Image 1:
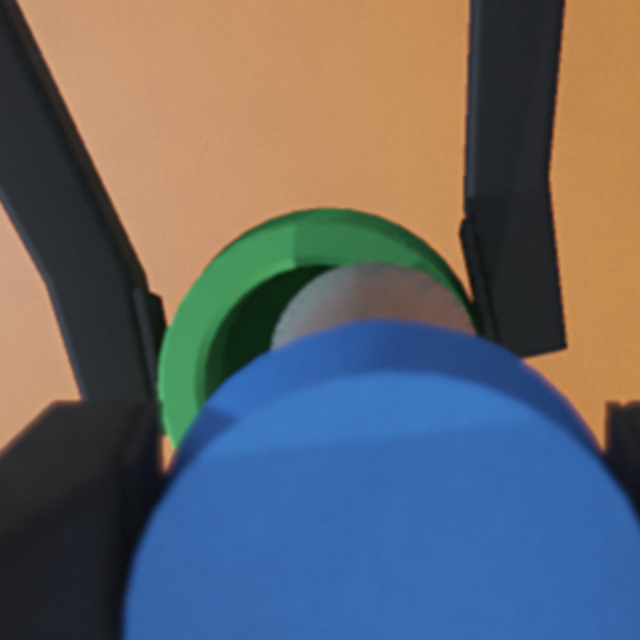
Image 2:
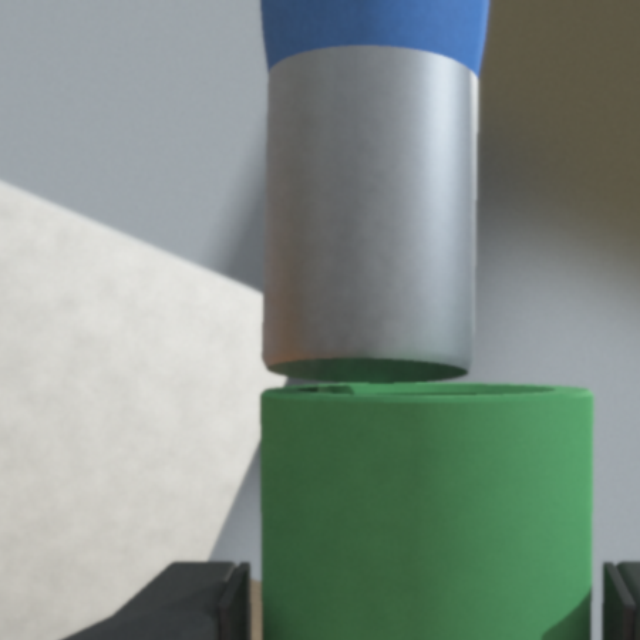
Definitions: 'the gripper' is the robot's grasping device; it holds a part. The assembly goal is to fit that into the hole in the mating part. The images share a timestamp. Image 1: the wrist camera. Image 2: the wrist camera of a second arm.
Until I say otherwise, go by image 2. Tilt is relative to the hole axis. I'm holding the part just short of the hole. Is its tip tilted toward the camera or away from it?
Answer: Toward the camera.
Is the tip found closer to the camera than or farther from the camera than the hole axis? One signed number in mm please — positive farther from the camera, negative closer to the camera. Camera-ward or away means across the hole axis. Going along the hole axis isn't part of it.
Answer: -0.8
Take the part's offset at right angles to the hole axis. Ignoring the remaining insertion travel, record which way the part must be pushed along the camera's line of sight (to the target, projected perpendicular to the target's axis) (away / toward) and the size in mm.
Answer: Away, 0.8 mm
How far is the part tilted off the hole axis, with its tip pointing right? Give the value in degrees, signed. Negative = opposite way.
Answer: -1.0
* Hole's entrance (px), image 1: (320, 382)
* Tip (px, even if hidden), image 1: (374, 362)
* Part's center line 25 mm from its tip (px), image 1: (379, 430)
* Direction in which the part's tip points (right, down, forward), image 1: [-0.01, -0.13, 0.99]
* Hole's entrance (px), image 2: (426, 389)
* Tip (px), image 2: (367, 371)
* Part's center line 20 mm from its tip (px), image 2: (371, 156)
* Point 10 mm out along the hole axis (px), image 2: (426, 279)
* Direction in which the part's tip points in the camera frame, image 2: [-0.01, 1.00, -0.09]
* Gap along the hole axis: 1.6 mm
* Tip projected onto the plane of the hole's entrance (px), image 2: (367, 389)
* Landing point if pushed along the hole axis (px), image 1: (374, 361)
